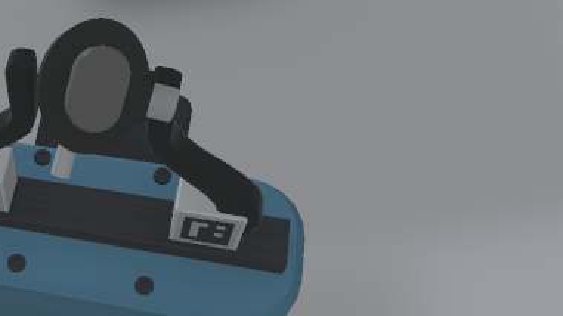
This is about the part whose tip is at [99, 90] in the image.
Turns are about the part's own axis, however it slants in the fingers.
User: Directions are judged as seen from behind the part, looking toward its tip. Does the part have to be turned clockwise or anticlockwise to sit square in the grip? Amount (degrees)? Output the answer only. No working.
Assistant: 7° clockwise
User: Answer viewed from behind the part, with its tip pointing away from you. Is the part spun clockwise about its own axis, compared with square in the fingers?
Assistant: no
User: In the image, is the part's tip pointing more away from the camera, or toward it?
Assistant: toward
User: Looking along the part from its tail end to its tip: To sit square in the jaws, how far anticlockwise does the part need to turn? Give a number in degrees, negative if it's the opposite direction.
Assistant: -7
